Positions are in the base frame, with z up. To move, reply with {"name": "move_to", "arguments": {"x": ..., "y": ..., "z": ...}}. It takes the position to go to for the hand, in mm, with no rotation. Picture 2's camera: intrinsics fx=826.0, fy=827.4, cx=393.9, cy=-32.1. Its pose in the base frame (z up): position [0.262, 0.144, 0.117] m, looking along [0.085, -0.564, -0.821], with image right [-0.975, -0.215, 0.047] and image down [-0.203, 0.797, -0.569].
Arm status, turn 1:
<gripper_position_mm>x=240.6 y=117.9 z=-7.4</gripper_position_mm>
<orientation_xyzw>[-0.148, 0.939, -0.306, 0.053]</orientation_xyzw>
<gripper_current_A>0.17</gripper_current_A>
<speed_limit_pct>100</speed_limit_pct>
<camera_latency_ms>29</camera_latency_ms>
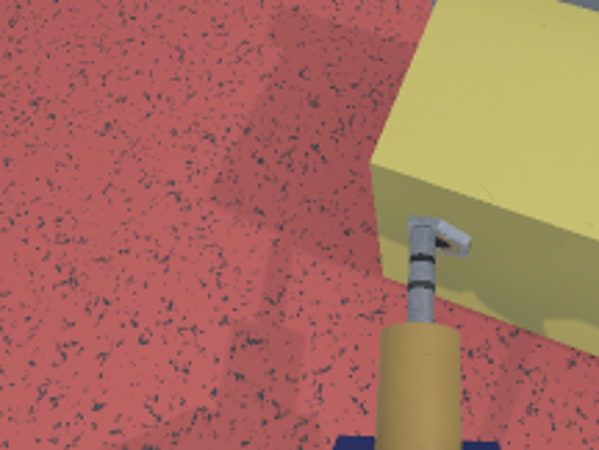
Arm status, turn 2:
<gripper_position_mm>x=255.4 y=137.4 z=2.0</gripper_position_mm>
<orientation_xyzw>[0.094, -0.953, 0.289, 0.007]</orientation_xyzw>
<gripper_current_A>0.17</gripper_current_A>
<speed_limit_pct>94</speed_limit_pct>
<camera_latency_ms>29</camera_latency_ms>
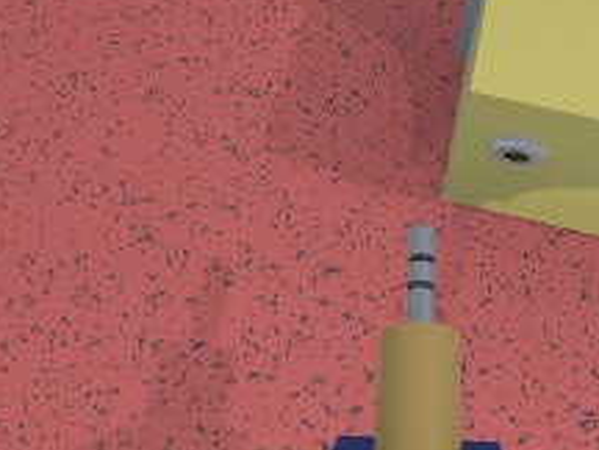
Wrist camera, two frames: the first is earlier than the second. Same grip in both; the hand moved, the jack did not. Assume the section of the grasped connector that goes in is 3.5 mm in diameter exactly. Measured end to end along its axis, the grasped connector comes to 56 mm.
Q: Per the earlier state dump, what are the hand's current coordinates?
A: x=255.4 y=137.4 z=2.0

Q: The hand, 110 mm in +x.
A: {"name": "move_to", "arguments": {"x": 365.4, "y": 137.4, "z": 2.0}}

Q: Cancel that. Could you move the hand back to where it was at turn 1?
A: {"name": "move_to", "arguments": {"x": 240.6, "y": 117.9, "z": -7.4}}
